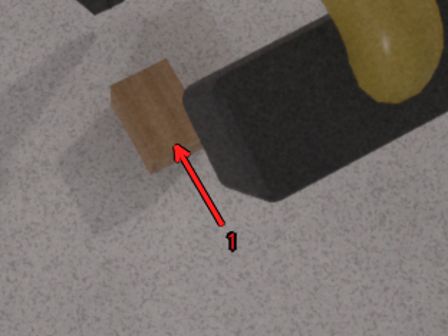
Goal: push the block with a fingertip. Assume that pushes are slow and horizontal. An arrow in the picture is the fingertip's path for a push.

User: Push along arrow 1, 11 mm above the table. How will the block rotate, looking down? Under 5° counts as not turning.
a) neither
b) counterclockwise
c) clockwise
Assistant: a

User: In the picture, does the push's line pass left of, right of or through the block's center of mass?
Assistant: Through it

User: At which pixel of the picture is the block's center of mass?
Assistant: (158, 117)

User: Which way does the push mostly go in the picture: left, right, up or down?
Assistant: up

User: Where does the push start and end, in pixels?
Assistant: From (221, 224) to (176, 147)
